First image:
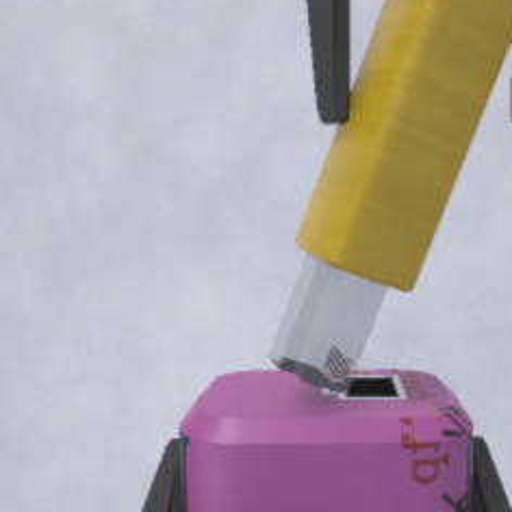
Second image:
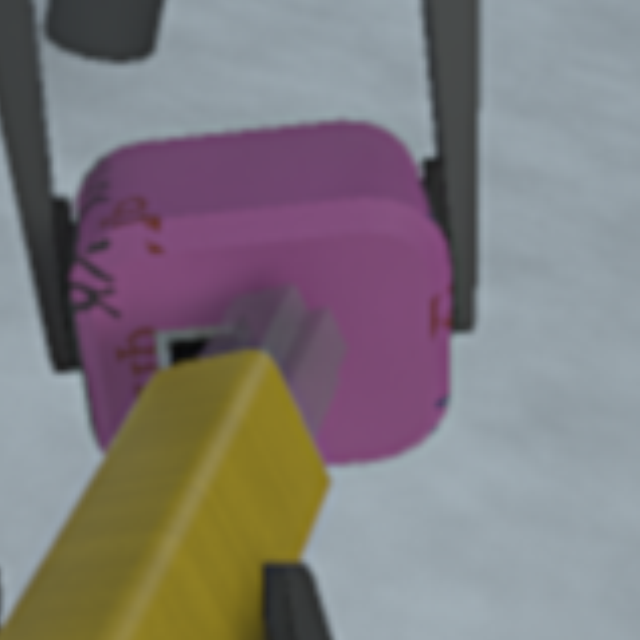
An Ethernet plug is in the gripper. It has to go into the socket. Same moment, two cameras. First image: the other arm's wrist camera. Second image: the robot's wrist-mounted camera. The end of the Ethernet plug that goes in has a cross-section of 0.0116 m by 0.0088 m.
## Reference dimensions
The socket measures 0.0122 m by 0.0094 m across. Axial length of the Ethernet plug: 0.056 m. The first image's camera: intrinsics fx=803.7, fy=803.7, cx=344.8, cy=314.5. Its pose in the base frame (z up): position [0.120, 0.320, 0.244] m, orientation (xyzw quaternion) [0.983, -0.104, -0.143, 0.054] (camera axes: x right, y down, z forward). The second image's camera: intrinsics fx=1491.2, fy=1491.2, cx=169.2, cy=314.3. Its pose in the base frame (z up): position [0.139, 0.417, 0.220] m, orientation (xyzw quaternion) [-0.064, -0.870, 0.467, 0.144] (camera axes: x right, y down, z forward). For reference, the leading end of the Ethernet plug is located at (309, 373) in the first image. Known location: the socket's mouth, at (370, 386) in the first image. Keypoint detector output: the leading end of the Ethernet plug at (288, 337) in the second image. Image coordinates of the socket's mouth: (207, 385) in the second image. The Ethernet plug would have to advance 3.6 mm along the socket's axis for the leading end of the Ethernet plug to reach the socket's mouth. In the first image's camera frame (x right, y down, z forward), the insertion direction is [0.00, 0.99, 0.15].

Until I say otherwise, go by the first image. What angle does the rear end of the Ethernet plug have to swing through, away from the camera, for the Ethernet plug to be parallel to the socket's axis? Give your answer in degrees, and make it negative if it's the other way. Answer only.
-1
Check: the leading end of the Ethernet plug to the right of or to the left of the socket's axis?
Left
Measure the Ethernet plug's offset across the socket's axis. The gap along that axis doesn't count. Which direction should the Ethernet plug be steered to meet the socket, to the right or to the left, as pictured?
It should be steered to the right.
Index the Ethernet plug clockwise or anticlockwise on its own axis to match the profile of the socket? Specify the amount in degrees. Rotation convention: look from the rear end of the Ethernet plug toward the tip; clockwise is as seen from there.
Clockwise, 20°
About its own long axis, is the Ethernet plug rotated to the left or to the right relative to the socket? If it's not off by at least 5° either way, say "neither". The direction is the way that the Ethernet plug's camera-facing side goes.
Right
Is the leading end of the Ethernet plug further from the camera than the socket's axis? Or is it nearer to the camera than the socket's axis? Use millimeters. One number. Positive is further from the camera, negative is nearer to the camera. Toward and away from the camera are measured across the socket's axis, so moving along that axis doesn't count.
-7
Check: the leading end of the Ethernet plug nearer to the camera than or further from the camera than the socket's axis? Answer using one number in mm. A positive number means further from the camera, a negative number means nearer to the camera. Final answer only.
-7
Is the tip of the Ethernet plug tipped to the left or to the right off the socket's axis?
Left
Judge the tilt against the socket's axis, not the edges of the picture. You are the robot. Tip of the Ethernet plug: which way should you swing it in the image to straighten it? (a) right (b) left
a
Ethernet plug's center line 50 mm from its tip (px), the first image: (450, 8)
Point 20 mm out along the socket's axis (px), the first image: (370, 246)
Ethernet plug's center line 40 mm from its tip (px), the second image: (147, 622)
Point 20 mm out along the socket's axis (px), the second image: (217, 510)
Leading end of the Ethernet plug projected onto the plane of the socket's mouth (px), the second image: (285, 317)
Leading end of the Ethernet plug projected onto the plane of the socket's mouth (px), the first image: (309, 400)
